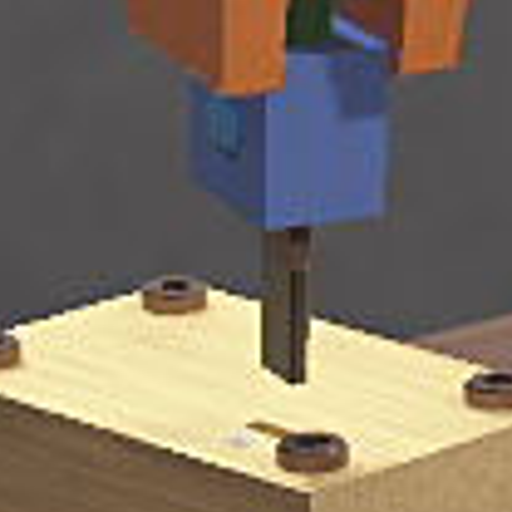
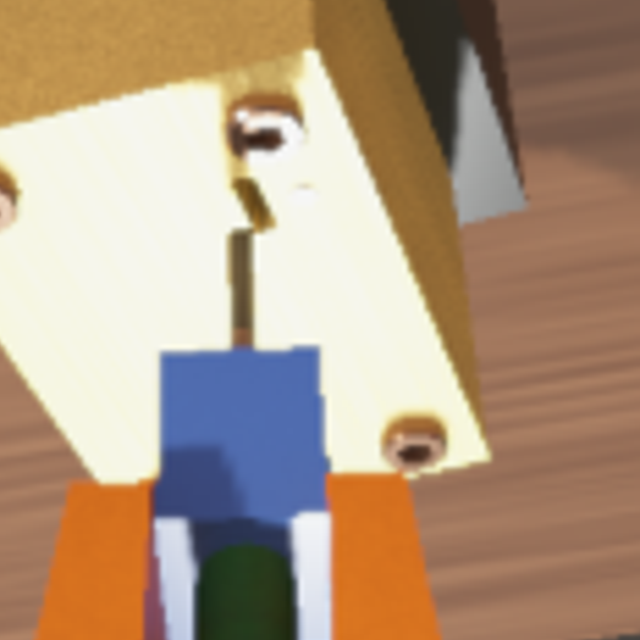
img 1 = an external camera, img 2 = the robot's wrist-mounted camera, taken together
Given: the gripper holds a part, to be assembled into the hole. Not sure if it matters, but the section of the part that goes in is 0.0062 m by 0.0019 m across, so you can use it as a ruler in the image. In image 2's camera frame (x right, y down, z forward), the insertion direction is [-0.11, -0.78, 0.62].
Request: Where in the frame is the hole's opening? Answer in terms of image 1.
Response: (274, 431)

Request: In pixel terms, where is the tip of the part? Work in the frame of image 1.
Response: (283, 373)

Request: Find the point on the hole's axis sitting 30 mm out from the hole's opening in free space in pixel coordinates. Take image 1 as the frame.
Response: (263, 79)

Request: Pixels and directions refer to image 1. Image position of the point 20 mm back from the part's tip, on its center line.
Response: (286, 142)

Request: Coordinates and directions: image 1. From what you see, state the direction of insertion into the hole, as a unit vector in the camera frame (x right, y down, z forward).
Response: [0.02, 0.91, 0.41]

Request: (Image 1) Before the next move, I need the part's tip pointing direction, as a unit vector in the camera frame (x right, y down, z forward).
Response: [-0.02, 0.89, 0.45]

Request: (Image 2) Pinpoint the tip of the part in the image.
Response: (241, 256)

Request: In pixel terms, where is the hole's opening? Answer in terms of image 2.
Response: (254, 205)

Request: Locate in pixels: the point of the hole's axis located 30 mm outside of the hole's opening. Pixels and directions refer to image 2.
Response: (271, 541)

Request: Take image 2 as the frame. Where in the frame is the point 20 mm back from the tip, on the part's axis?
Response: (244, 470)

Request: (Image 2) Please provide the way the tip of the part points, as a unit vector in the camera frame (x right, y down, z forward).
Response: [-0.09, -0.74, 0.66]

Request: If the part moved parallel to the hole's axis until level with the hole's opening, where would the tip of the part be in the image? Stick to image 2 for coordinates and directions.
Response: (239, 209)

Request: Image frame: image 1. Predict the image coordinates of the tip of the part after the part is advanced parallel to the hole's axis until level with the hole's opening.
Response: (285, 427)

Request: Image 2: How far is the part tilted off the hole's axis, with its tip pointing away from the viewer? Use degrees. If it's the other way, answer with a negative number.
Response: +2.9

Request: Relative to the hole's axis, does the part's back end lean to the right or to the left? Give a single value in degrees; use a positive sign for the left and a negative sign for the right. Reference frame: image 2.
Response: +1.2

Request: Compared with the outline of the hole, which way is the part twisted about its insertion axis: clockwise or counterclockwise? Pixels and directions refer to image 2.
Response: It's twisted clockwise.

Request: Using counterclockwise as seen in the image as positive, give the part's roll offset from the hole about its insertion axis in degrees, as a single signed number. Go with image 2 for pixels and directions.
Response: -17.1
